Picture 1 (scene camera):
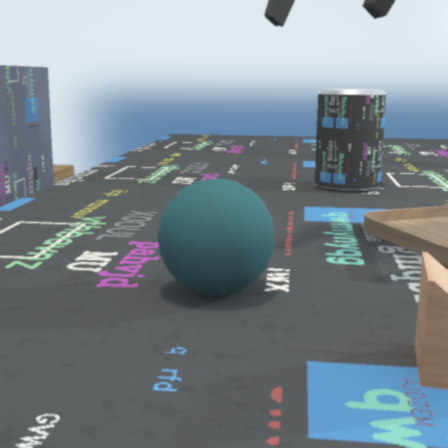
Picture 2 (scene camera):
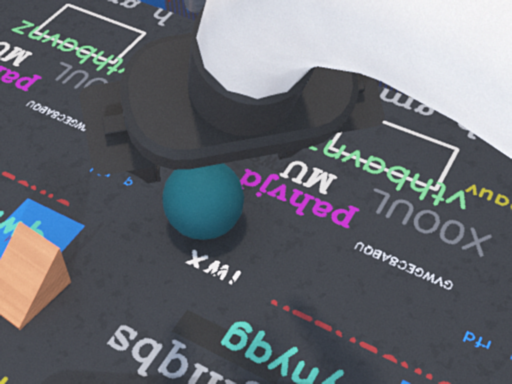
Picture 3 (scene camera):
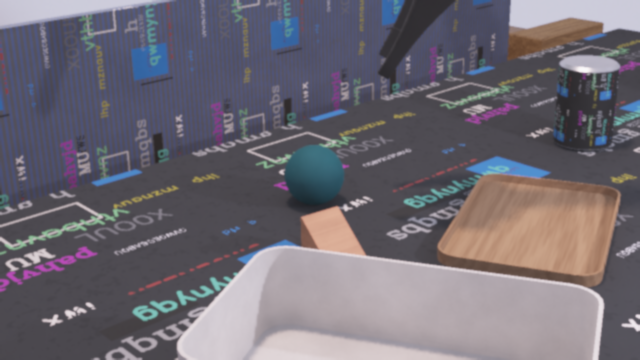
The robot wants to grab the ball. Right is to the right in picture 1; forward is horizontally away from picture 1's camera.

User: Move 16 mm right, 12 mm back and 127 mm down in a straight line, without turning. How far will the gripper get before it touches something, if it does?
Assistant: All the way
